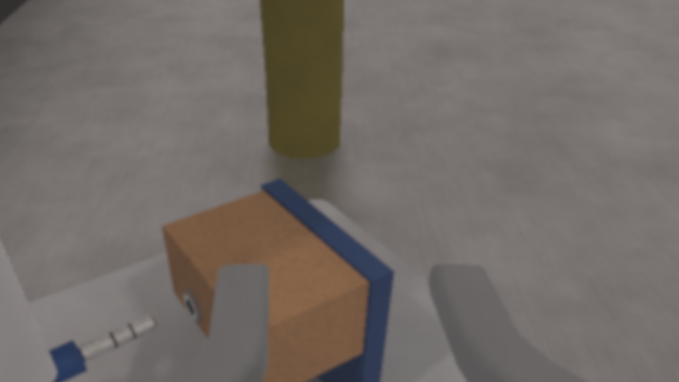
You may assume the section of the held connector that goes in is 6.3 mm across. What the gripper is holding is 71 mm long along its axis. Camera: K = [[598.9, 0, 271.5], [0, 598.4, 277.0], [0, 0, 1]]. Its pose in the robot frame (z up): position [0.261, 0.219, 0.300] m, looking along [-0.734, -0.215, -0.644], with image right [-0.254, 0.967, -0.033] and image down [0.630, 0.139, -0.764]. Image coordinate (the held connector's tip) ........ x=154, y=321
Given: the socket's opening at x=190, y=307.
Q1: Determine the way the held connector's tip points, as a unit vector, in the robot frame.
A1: [-0.76, 0.65, -0.01]
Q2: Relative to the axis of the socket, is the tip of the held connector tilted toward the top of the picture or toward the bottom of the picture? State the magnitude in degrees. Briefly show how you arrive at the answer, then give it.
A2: Tip at x=154, y=321
30 mm back along its center line: x=79, y=355
If it were straight, that would be at x=78, y=352
The difference has a component of 3.1 px toward the bottom of the picture
At about 2.73 px/mm, that's 3.1 / 2.73 = 1.1 mm
Its rear end leans asin(1.1 / 30) = 2° that way, so its tip points toward the top of the picture
Answer: 2° up
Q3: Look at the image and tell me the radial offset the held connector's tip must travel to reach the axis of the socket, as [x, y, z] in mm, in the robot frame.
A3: [2.1, 2.1, 2.5]
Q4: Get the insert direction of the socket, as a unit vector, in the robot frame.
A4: [-0.72, 0.70, 0.00]
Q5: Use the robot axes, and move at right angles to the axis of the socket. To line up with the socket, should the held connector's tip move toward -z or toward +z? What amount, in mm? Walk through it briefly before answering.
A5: Move toward the bottom of the picture ≈ 0.2 mm, along [0.48, 0.50, -0.72]
Move away from the viewer ≈ -3.8 mm, along [-0.50, -0.52, -0.69]
z: 0.2 × -0.72 + -3.8 × -0.69 = 2.5 mm
Answer: 2.5 mm +z
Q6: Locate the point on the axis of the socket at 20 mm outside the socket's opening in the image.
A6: x=142, y=327
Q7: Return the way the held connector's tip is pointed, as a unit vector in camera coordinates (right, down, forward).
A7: [0.82, -0.38, 0.42]
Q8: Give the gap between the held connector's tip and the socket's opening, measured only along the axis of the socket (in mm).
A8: 14.4
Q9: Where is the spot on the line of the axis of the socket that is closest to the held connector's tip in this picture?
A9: x=156, y=321
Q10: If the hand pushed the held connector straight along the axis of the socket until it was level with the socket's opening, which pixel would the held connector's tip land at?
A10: x=188, y=307
